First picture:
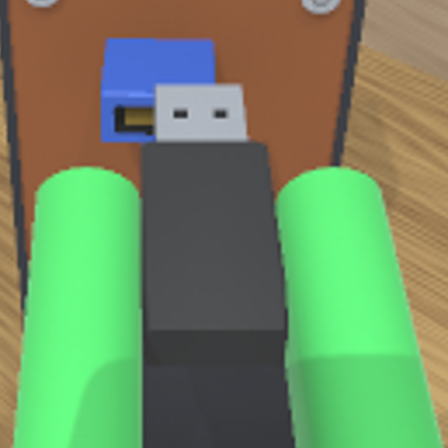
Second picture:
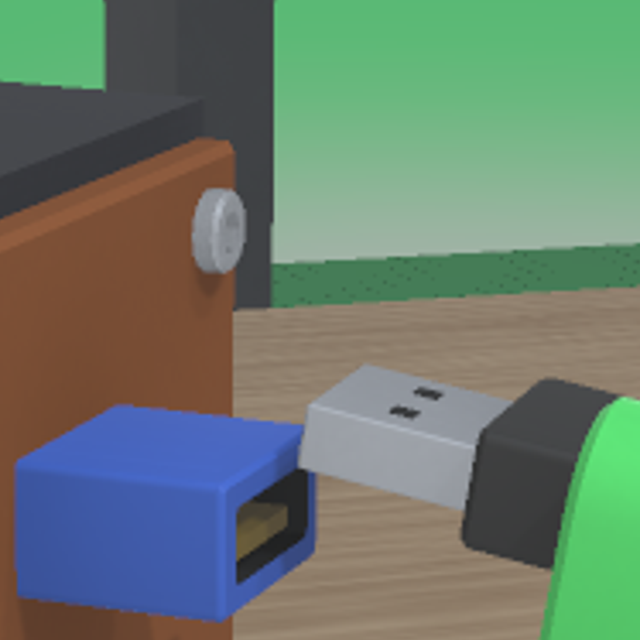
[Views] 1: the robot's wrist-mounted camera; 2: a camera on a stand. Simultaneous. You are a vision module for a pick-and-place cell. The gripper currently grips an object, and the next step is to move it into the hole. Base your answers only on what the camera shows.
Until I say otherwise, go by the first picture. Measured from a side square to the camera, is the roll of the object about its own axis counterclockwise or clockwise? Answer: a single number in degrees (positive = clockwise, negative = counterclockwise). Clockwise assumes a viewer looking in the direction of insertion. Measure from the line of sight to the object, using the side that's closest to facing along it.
+5
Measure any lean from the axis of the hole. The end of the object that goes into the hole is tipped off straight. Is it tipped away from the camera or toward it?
toward
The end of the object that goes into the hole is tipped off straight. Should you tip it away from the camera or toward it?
away
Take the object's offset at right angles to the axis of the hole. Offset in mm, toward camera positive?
6.1 mm
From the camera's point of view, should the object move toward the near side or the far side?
Toward the far side.
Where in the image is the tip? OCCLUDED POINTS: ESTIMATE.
(197, 94)
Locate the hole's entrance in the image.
(157, 120)
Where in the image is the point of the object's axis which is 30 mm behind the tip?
(210, 279)
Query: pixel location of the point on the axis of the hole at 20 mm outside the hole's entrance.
(154, 217)
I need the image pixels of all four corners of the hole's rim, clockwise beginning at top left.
(113, 104), (202, 107), (201, 136), (113, 133)
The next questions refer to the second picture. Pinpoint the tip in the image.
(330, 414)
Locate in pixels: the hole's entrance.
(272, 522)
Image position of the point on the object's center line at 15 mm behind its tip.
(544, 469)
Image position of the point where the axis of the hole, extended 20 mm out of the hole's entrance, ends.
(563, 556)
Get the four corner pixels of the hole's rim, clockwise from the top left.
(235, 508), (308, 460), (307, 535), (235, 587)
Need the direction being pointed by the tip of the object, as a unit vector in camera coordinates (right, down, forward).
[-0.95, -0.25, 0.19]
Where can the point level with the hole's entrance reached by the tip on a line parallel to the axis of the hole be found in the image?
(303, 411)
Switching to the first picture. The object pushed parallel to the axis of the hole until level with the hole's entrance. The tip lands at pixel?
(197, 86)
